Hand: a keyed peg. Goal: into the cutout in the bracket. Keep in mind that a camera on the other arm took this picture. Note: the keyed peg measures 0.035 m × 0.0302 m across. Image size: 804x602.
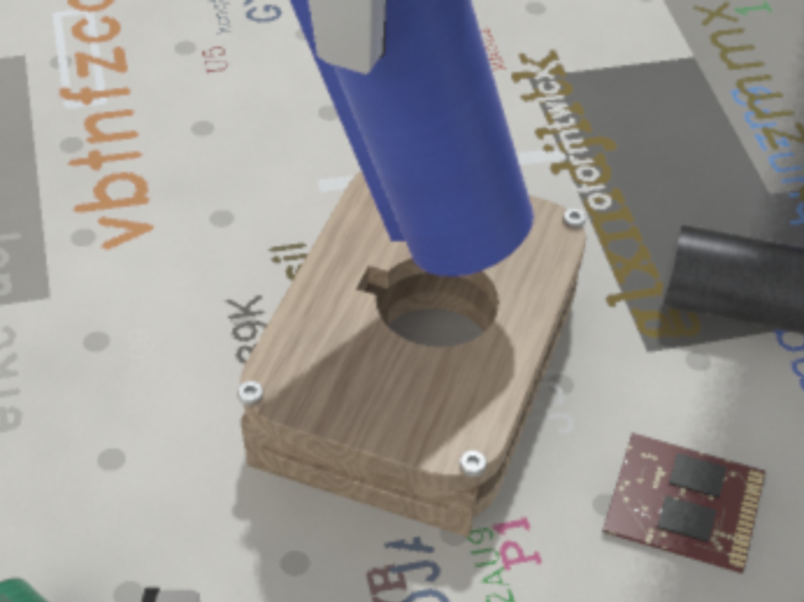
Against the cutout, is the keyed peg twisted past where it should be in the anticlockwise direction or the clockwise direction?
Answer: clockwise
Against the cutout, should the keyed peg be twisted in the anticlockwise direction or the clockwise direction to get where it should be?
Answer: anticlockwise
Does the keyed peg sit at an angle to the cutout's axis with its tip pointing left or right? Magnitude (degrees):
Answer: right, 20°
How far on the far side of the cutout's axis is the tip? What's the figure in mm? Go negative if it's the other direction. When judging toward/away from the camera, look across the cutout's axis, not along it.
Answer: -1.7
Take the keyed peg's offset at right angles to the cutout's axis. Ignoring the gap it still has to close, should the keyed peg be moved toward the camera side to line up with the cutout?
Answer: No
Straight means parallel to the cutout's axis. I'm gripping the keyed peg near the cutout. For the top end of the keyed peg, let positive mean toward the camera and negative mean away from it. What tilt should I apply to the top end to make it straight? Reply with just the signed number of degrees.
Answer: 5
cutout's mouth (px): (437, 299)
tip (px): (472, 235)
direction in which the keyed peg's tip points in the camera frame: [0.30, 0.57, 0.76]
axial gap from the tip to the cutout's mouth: 24.2 mm
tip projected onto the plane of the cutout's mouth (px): (465, 306)
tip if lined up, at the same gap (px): (442, 227)
